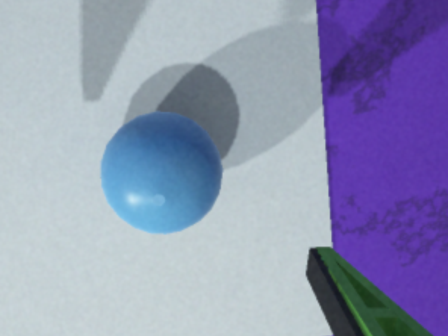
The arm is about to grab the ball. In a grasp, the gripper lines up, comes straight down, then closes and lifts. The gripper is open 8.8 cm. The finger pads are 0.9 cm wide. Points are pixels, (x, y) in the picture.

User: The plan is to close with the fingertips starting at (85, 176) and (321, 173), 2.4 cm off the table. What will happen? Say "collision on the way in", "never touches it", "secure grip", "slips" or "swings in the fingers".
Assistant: secure grip
